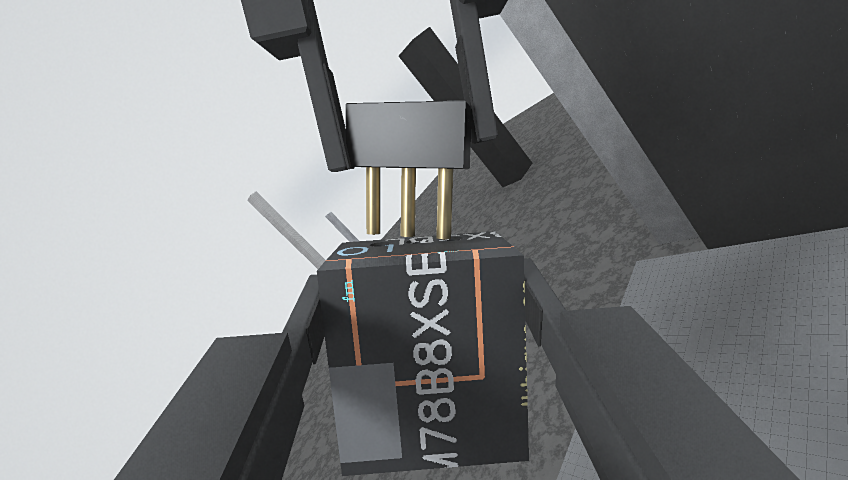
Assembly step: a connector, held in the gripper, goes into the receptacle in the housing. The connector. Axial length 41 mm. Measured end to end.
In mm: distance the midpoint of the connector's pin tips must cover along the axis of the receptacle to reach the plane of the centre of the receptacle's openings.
2.3 mm

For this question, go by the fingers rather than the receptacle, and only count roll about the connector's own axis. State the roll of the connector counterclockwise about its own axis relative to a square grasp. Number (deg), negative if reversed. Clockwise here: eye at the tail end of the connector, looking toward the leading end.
-16.2

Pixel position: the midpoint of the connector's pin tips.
(407, 235)

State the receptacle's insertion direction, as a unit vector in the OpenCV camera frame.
[0.07, 0.98, 0.18]

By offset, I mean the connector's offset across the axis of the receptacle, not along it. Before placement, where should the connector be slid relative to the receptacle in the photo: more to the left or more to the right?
It should be slid more to the right.

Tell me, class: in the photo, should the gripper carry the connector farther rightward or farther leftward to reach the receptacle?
It should carry it farther rightward.

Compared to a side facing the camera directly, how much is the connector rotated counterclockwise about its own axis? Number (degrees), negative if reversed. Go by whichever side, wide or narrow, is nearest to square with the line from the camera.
-17.0

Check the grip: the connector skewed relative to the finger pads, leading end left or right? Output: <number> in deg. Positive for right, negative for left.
-12.6

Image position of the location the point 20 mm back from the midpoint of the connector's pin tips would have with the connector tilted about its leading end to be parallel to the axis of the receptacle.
(402, 173)

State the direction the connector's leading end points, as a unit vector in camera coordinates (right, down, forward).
[-0.02, 0.99, 0.17]

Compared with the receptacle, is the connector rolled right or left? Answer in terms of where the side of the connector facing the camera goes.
left

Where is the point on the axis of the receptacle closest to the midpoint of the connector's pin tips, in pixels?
(416, 234)

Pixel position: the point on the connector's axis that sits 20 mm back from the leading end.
(408, 173)

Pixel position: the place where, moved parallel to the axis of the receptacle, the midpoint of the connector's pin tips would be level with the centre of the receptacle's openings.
(408, 242)

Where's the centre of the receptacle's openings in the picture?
(416, 241)

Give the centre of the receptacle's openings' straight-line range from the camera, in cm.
13.3 cm

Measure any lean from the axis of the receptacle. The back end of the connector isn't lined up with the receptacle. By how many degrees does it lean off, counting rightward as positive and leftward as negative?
+5.3°

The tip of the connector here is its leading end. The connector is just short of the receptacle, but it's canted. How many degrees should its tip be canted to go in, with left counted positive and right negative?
-5.3°

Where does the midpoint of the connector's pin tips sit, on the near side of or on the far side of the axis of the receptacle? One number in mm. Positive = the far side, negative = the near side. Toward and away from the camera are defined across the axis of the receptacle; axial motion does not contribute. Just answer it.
-0.7

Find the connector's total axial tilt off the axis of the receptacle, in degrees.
5.3
